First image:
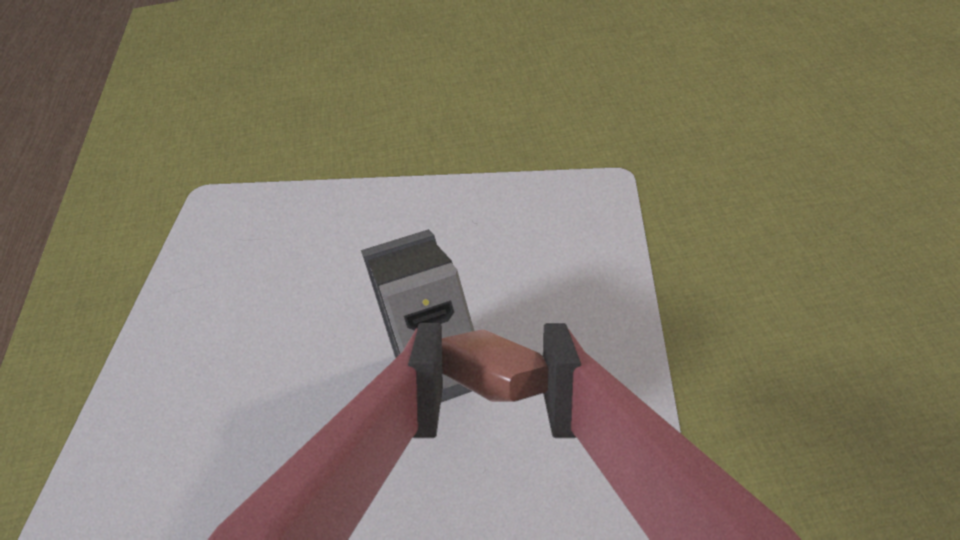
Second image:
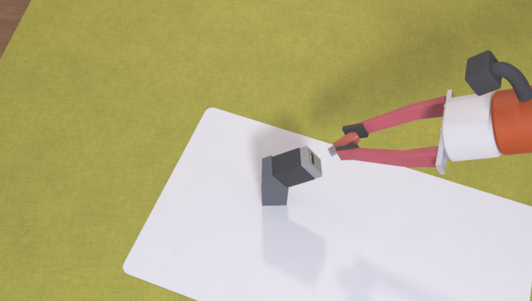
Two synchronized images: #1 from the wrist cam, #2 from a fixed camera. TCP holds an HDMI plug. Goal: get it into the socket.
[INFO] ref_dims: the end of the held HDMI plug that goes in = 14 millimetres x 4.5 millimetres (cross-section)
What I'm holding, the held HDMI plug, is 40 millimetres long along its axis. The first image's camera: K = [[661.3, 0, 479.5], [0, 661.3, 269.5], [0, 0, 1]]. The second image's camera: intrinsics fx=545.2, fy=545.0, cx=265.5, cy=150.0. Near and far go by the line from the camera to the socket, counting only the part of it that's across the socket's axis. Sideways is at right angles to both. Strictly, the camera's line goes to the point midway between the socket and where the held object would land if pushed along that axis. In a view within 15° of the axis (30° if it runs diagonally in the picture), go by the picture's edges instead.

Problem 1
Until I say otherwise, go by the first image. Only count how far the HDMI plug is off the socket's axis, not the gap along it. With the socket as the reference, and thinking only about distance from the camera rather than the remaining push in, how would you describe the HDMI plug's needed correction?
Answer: Closer to the camera
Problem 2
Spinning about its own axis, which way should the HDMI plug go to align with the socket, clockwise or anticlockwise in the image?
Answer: It should go anticlockwise.
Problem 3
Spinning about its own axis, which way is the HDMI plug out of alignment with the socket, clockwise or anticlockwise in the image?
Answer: It's out clockwise.
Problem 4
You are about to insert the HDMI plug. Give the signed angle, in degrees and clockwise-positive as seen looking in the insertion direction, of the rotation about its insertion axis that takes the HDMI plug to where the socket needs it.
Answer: -15°
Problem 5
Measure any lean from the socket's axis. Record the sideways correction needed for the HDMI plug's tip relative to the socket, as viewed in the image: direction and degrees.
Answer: Right, 19°
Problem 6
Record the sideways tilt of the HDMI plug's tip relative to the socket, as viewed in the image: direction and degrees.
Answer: Left, 19°
